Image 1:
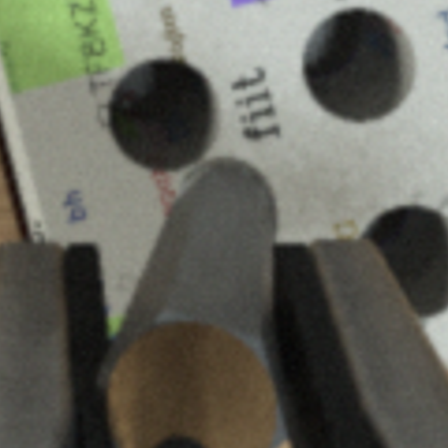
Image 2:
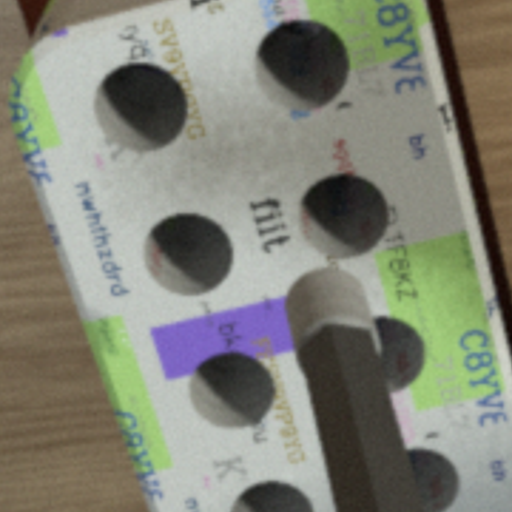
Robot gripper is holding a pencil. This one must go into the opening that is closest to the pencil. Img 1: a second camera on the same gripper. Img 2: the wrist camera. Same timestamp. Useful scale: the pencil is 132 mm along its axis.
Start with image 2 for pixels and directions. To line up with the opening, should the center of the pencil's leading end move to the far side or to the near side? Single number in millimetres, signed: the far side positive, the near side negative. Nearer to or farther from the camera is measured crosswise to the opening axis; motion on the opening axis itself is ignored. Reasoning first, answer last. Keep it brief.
Leading end at (324, 298), opening at (343, 216)
Gap along the axis ≈ 34.9 mm
Pushed straight in, it lands at (321, 193)
Its miss has a component of 23.8 px to the near side
Scale that way ≈ 6.53 px/mm
Offset = 23.8 / 6.53 = 3.6 mm
Answer: 3.6
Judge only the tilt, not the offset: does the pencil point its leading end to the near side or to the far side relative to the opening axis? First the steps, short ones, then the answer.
If it were straight, the pencil would be seen about 25° from end-on
It's seen about 32° from end-on
Its rear end leans 32 - 25 = 7° to the far side, so its leading end points to the near side
Answer: near side
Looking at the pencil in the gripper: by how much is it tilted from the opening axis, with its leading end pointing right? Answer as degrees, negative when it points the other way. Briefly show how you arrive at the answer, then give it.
Leading end at (324, 298)
30 mm back along its center line: (361, 440)
If it were straight, that would be at (327, 417)
The difference has a component of 33.6 px right
At about 9.22 px/mm, that's 33.6 / 9.22 = 3.6 mm
Its rear end leans asin(3.6 / 30) = 7° that way, so its leading end points left
Answer: -7
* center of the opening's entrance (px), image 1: (164, 115)
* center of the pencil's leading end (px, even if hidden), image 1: (226, 207)
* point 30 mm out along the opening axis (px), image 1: (189, 162)
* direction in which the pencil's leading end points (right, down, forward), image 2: [-0.10, -0.54, 0.84]
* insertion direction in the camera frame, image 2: [0.02, -0.45, 0.89]
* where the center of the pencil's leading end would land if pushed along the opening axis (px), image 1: (191, 146)
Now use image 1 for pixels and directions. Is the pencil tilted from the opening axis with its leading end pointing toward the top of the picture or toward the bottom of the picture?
down
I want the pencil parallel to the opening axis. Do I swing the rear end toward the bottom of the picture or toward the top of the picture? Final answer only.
down
